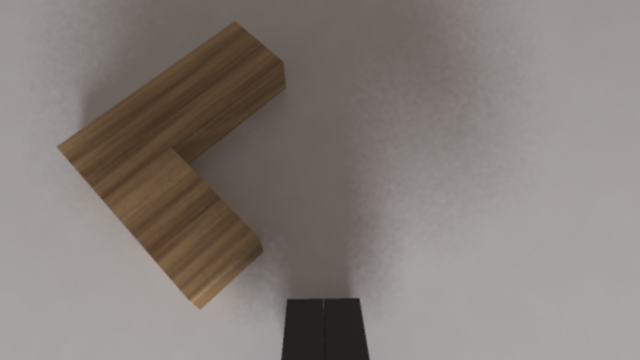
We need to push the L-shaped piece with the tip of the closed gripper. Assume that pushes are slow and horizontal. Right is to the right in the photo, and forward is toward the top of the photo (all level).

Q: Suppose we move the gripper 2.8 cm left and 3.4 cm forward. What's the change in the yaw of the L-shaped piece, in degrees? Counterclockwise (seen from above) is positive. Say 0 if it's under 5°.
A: 0

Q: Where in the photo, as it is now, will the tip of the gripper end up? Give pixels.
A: [229, 209]

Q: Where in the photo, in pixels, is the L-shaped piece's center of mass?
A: [182, 152]

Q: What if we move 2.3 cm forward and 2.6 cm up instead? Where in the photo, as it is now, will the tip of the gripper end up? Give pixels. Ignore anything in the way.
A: [324, 213]
